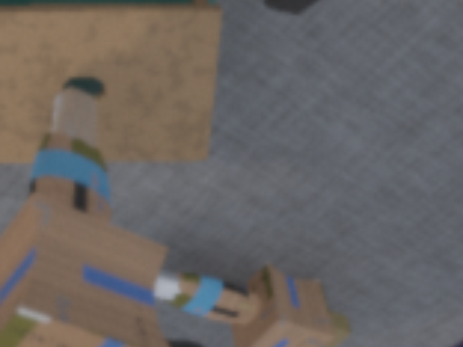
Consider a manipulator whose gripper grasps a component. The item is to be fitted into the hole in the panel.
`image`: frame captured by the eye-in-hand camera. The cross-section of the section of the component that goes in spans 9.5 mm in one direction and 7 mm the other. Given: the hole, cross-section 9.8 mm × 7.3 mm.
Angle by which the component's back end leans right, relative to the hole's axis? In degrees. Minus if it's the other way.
0
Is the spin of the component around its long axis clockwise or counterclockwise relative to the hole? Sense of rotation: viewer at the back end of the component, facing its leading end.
Clockwise
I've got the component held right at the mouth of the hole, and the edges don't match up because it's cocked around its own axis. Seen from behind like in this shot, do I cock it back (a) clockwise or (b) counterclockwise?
b
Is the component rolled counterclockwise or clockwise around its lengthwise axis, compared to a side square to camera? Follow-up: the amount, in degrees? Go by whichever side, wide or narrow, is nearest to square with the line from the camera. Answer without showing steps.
Clockwise, 27°
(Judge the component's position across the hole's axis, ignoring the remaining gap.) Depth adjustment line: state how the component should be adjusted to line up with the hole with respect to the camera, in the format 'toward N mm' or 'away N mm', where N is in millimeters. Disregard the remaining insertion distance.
away 3.2 mm
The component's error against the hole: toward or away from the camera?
Toward
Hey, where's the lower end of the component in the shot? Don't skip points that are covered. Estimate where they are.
(76, 99)
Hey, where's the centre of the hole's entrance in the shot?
(84, 90)
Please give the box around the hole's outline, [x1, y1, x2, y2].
[63, 78, 104, 102]
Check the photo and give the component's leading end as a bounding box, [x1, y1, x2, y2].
[59, 87, 92, 111]
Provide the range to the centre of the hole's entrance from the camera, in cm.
18.0 cm
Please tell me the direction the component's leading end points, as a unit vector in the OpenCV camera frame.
[-0.04, -0.64, 0.77]
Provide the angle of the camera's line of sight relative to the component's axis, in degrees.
36°
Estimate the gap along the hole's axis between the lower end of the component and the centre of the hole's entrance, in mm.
8.0 mm
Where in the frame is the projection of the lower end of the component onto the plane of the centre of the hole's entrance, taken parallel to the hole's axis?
(77, 79)
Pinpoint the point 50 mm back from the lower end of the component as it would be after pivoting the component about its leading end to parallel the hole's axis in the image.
(66, 268)
